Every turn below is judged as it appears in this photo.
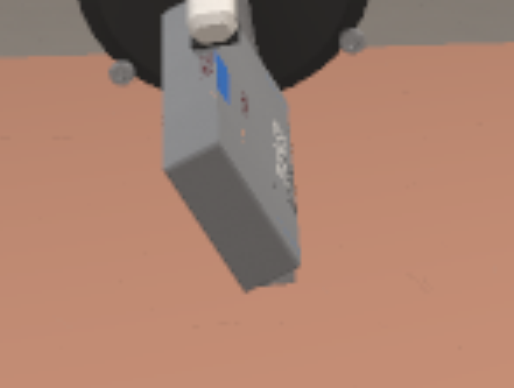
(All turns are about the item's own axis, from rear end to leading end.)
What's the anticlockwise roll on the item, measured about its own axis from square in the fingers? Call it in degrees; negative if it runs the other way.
21
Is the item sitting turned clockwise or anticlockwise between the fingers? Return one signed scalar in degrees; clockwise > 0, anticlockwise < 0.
-21
